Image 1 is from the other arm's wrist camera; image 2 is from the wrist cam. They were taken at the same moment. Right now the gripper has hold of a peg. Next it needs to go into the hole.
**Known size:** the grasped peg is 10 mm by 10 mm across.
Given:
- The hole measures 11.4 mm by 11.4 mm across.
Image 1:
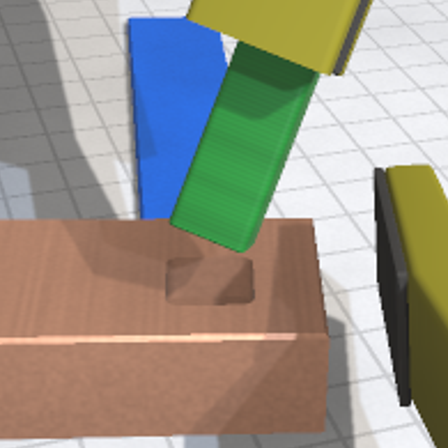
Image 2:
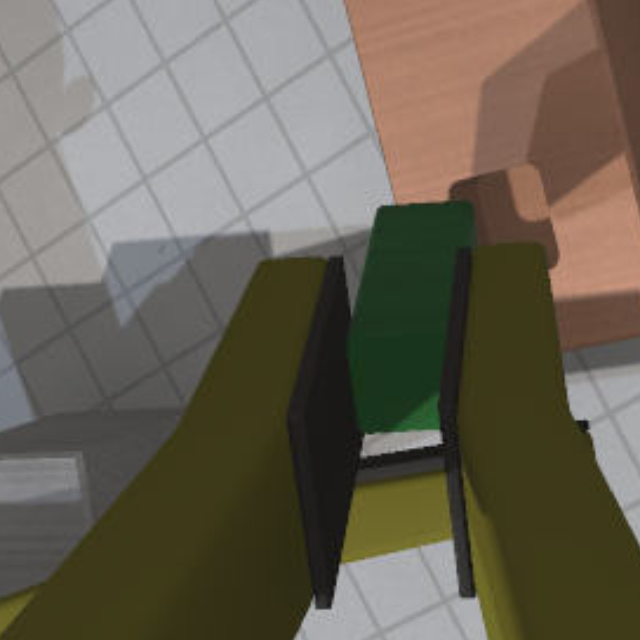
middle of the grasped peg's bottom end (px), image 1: (211, 234)
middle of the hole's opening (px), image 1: (209, 280)
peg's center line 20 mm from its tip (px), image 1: (269, 84)
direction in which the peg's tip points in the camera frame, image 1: [-0.37, 0.92, 0.10]
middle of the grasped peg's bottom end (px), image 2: (429, 246)
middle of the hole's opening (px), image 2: (503, 225)
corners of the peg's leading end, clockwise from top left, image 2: (374, 205), (473, 198), (482, 287), (385, 294)
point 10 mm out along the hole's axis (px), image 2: (457, 237)
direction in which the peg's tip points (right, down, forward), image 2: [-0.07, -0.41, 0.91]
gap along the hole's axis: 9 mm
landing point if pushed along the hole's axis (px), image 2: (472, 234)
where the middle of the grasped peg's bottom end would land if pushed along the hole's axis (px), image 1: (211, 297)
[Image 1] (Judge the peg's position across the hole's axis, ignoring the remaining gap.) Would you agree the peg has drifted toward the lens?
Yes
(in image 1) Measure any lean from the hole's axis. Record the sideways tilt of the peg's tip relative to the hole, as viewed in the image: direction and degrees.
Left, 21°
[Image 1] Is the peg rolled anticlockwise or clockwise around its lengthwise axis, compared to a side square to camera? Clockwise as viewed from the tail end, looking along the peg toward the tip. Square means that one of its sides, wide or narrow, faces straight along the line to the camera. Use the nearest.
clockwise
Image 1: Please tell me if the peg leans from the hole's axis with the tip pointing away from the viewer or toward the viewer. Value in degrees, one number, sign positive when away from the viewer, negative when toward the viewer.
-21
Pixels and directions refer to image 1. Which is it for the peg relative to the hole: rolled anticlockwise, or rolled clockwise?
clockwise
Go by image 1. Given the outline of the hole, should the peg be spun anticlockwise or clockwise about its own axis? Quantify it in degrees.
anticlockwise, 15°
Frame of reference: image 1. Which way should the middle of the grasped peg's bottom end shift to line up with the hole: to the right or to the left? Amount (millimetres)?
0 mm
